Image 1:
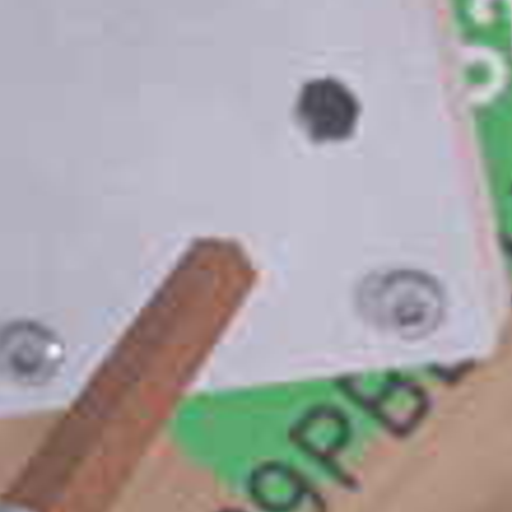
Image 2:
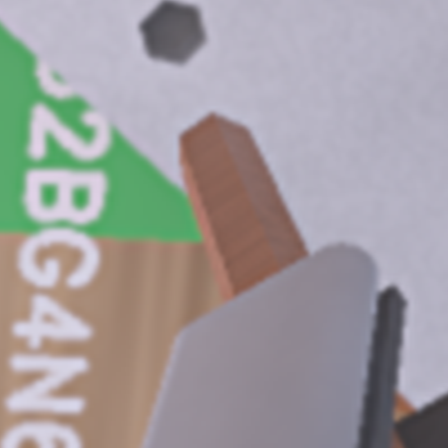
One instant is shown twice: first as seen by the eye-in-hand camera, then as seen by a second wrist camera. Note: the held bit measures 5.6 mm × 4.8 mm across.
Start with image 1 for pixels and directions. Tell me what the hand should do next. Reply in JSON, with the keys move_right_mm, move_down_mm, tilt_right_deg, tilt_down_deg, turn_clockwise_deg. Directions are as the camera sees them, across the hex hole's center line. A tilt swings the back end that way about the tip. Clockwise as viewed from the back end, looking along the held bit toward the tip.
{"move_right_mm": -0.5, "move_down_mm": 0.4, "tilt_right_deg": 0, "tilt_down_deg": 0, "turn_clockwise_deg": -11}
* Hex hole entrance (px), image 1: (325, 110)
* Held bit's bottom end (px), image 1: (218, 272)
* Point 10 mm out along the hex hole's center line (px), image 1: (300, 146)
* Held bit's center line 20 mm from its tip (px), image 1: (138, 387)
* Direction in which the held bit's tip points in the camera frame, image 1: [0.26, -0.27, 0.93]
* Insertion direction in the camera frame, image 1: [0.26, -0.28, 0.92]
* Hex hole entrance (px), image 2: (173, 32)
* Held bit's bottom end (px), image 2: (214, 150)
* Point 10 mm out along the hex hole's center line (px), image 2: (183, 55)
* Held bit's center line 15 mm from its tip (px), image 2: (237, 207)
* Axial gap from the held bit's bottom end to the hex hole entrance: 40 mm
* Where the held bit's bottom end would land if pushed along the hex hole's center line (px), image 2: (171, 39)
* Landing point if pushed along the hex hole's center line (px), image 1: (331, 106)

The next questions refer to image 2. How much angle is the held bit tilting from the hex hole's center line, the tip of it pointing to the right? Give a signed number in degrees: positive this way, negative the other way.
0
